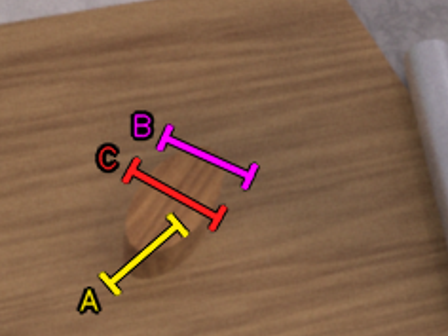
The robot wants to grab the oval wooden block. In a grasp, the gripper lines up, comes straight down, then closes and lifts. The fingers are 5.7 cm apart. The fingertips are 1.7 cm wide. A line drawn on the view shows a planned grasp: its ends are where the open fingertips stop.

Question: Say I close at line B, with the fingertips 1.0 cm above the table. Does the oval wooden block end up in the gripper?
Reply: No
